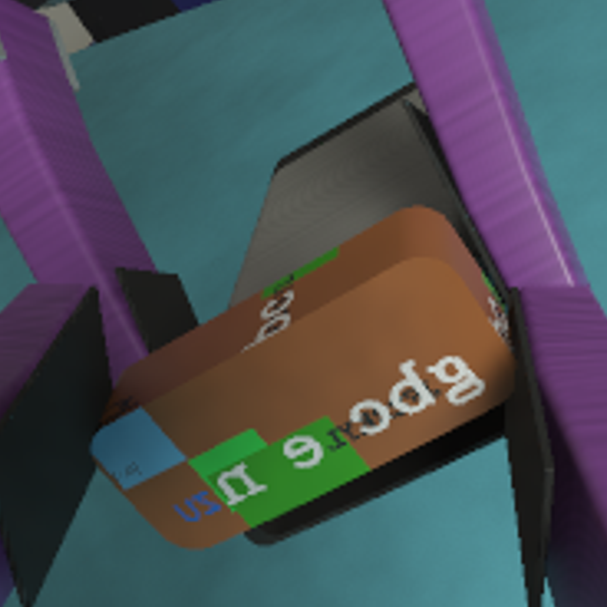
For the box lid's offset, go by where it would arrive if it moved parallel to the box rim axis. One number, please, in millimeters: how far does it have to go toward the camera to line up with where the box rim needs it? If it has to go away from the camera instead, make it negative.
-15.2 mm
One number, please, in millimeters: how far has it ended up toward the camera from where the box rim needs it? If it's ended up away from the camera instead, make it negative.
+15.2 mm
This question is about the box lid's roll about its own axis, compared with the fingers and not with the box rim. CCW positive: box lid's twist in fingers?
+31°
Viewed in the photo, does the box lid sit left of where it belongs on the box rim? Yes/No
Yes
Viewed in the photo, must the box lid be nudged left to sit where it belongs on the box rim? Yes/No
No
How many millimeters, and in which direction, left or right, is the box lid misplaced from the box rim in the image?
8.5 mm, left
